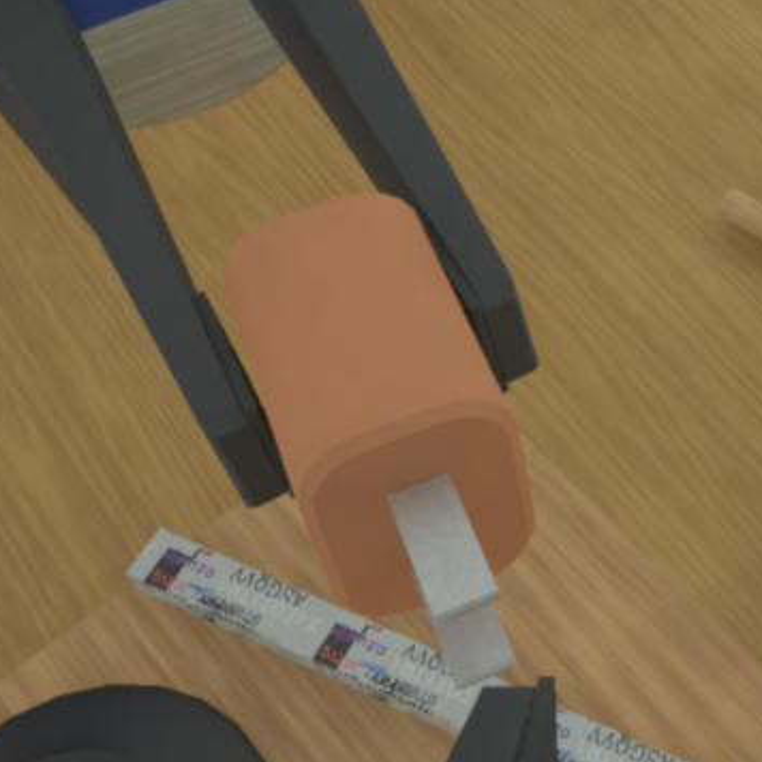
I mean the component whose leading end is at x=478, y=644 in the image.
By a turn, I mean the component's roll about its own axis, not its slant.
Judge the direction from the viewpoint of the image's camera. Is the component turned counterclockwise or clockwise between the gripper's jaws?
clockwise
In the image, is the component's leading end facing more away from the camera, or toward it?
toward
